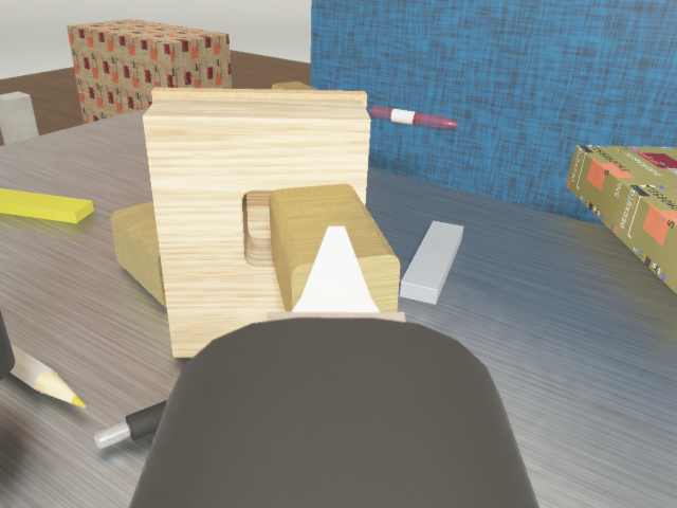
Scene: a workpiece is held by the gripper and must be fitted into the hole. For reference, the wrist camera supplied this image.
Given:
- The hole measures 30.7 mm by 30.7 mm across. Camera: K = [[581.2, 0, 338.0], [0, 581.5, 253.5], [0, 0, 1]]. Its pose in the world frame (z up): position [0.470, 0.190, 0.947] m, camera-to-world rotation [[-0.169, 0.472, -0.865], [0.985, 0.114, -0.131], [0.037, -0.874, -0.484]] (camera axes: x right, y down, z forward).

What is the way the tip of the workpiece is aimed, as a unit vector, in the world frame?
[-0.92, -0.38, 0.01]

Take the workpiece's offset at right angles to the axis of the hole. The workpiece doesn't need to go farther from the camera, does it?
Yes, it does.

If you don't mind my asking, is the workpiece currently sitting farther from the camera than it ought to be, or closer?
closer

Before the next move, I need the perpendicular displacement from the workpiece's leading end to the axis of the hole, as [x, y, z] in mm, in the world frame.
[2.4, -9.1, -3.2]

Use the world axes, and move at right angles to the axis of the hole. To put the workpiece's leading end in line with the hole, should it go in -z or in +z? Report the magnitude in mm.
-z, 3.2 mm

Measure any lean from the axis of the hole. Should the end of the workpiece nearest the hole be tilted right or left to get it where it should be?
right

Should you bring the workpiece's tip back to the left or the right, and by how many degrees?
The right, 8°

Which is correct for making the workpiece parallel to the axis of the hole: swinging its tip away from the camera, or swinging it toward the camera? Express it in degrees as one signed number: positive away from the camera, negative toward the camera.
1

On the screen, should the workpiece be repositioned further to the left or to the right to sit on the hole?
It should be repositioned further to the left.

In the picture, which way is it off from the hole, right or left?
right
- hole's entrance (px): (286, 230)
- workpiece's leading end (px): (313, 225)
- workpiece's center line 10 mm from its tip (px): (318, 238)
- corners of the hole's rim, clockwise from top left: (241, 191), (330, 191), (327, 267), (245, 268)
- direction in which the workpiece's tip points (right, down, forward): [-0.22, -0.49, 0.85]
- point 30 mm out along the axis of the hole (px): (286, 273)
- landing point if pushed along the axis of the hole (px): (312, 222)
